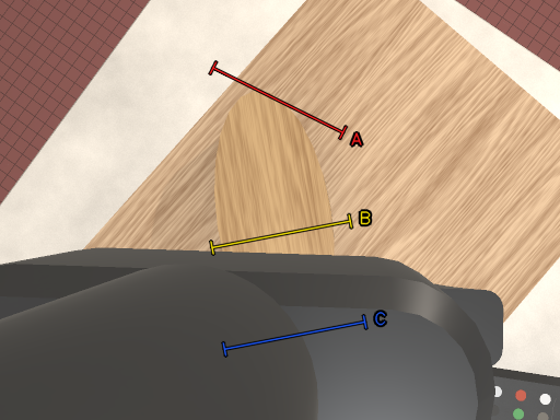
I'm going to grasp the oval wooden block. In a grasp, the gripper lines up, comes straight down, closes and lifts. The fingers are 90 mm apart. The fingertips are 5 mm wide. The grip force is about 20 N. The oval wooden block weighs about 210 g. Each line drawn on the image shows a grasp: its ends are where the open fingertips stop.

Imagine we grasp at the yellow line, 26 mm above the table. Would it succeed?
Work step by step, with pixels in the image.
Open fingertips: (212, 247) and (350, 221)
Way in: clear.
The fingers overlap it by 15 mm from their tips.
Width at the pads: 67 mm
Once gripped, the pads press on it head-on.
Weight: about 210 g
Center of mass: (278, 216), 11 mm horizontally from the middle of where it's gripped
The pads can hold that.
Answer: Yes.
